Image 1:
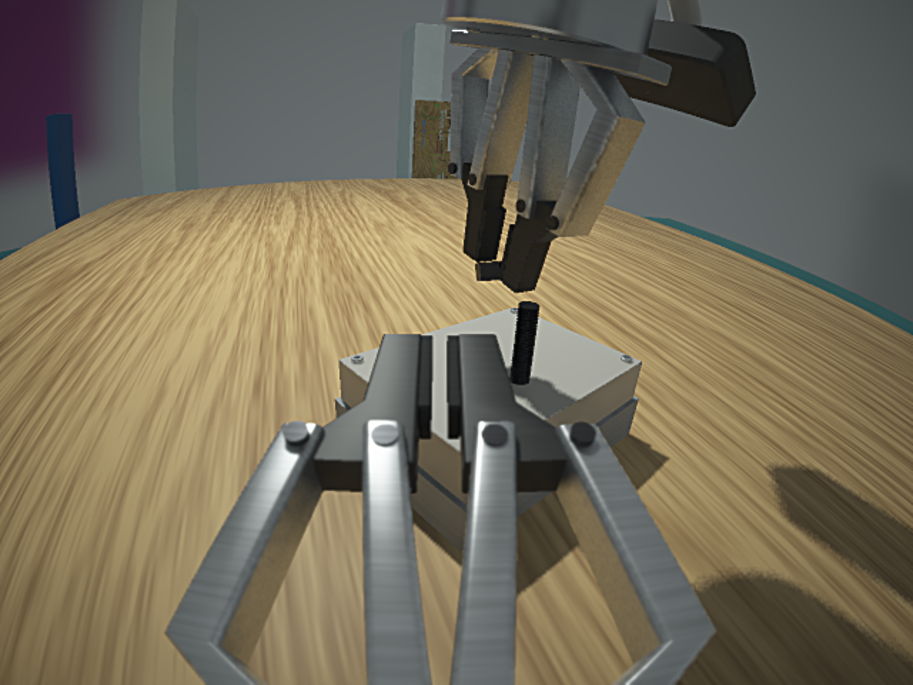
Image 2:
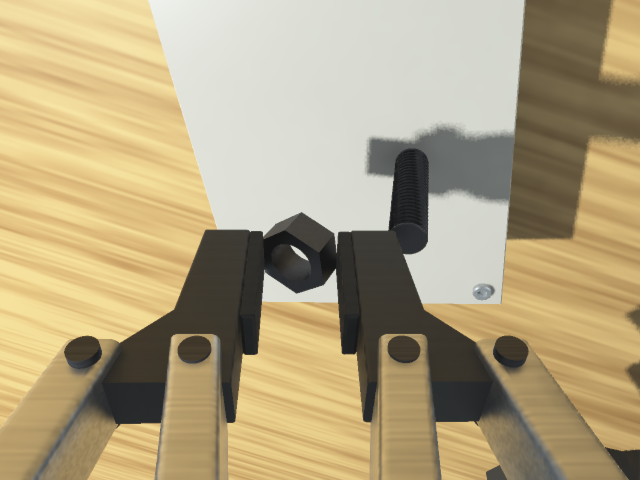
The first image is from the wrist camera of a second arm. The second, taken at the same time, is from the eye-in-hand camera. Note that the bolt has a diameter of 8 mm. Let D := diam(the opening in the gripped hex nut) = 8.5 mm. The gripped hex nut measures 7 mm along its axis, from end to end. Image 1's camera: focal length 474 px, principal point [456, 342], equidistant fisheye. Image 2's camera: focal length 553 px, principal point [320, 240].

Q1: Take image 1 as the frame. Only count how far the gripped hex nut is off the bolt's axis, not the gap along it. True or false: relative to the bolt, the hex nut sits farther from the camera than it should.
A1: True

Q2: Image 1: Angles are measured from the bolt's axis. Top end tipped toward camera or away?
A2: away

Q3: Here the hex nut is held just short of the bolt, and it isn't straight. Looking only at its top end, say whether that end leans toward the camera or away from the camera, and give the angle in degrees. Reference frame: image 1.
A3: Away from the camera, 13°

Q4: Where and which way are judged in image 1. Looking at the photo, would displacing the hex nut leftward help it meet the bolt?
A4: No

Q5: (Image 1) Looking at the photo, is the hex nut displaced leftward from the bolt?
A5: Yes

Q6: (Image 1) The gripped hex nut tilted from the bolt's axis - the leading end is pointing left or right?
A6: right

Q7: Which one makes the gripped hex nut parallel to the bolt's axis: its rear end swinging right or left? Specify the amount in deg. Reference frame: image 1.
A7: right, 11 deg

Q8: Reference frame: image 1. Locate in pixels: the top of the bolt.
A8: [529, 304]

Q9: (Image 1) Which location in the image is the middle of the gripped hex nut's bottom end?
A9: [495, 279]

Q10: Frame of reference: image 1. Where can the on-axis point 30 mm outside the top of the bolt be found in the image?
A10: [538, 220]

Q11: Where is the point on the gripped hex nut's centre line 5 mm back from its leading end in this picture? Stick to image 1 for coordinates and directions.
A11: [493, 266]

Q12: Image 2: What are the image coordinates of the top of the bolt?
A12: [407, 239]

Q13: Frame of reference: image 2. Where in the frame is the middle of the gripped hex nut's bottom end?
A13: [307, 243]

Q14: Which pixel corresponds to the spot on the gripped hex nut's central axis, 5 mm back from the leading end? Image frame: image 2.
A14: [295, 257]

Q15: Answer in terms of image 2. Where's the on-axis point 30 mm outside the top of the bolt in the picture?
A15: [400, 357]

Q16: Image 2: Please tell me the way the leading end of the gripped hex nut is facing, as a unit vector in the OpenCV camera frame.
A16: [0.44, -0.54, 0.72]

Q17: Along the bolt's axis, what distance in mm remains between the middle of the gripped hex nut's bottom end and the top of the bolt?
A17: 3.5 mm

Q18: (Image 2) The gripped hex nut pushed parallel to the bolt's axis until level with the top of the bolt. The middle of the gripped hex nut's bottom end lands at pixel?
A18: [310, 232]

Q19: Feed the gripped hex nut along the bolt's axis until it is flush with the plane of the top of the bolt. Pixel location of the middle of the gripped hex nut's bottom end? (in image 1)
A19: [494, 288]
